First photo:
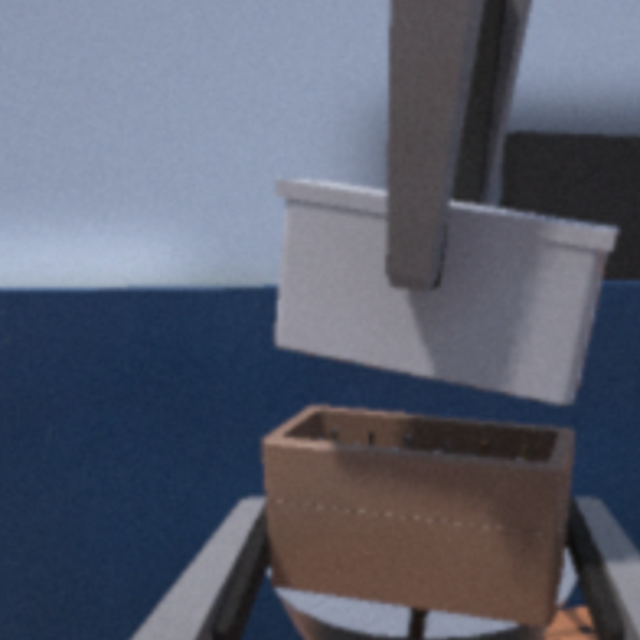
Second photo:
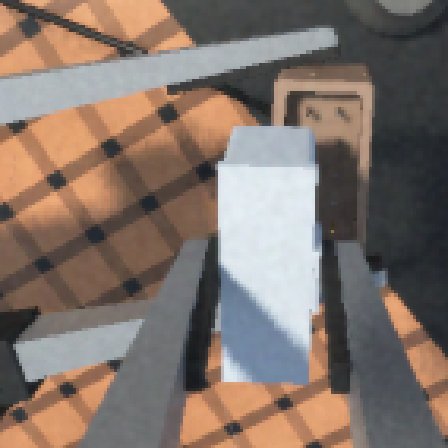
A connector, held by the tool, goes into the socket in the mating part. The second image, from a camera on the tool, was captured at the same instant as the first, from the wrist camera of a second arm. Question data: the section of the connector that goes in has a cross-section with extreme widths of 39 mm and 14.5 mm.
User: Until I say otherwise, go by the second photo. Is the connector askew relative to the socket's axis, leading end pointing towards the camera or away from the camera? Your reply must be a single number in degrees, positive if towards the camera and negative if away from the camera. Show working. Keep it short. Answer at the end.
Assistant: If it were straight, the connector would be seen about 20° from end-on
It's seen about 27° from end-on
Its back end leans 27 - 20 = 7° away from the camera, so its leading end points towards the camera
Final answer: 7

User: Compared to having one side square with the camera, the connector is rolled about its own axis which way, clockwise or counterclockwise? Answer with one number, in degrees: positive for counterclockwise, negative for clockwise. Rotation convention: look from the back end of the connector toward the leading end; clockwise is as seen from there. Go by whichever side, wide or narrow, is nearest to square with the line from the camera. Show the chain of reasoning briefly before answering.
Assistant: Across its leading end, its midline runs from (233, 224) to (311, 227)
Square to the camera, that would run from (233, 221) to (311, 230)
So it's rolled about 5° counterclockwise
Final answer: 5

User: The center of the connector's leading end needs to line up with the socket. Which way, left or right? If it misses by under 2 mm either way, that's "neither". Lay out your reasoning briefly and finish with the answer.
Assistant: Leading end at (272, 225), socket at (320, 191)
Gap along the axis ≈ 12.6 mm
Pushed straight in, it lands at (277, 205)
Its miss has a component of 40.3 px left
Scale that way ≈ 5.0 px/mm
Offset = 40.3 / 5.0 = 8.1 mm
Final answer: right

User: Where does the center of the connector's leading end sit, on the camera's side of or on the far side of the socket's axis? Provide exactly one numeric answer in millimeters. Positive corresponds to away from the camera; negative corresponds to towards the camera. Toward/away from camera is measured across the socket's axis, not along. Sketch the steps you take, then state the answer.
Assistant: The second photo: leading end at (272, 225), socket at (320, 191)
The first photo: leading end at (429, 364), socket at (422, 433)
Let g be the gap along the axis, d the offset away from the second photo's camera, and s the offset to the right in the second photo
s ≈ -8.1 mm
In the second photo it looks 6.9 mm out along the axis: 0.29 g + 0.95 d + 0.09 s = 6.9
In the first photo it looks 9.2 mm out along the axis: 0.95 g - 0.11 d + 0.29 s = 9.2
Solving: g = 12.6 mm, d = 4.2 mm
Final answer: 4.2
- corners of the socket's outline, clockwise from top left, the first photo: (279, 436), (317, 409), (559, 431), (548, 463)
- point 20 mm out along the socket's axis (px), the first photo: (423, 298)
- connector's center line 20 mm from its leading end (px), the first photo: (452, 208)
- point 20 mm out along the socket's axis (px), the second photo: (318, 224)
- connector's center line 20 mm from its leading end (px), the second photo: (266, 281)
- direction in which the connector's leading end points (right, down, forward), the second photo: [0.04, -0.46, 0.89]
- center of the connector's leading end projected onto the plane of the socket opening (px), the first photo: (428, 454)

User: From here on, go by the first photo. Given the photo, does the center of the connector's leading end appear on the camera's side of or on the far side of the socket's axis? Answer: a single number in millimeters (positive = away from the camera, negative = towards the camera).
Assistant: -9.0

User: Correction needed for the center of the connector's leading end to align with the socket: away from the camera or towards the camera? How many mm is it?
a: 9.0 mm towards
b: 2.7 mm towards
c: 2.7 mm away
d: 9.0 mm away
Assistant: d
